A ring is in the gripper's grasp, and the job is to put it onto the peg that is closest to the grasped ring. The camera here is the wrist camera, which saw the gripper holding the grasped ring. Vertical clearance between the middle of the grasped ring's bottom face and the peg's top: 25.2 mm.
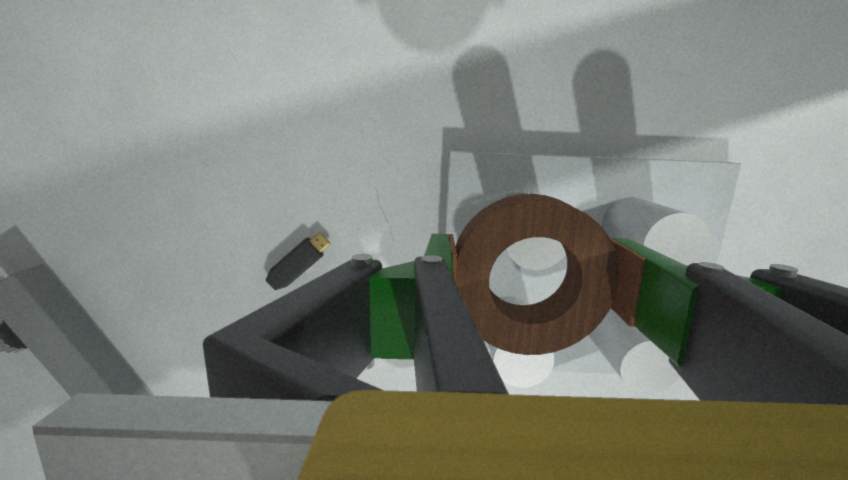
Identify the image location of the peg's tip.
(538, 239)
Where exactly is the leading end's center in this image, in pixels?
(525, 266)
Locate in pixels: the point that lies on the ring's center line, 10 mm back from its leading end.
(532, 277)
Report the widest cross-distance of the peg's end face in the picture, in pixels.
67
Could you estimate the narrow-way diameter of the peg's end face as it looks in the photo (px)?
62
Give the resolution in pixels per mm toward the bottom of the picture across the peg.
2.6
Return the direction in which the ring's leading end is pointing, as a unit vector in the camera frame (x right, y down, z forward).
[0.03, -0.26, 0.97]
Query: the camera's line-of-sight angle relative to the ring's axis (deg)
22
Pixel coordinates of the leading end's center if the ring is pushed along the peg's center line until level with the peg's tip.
(510, 245)
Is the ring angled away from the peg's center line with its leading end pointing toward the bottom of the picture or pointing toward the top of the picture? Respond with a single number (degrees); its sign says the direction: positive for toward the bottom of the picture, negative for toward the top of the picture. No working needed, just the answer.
0
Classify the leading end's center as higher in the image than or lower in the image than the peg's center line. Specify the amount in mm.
2 mm lower
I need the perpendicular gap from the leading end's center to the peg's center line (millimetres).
10
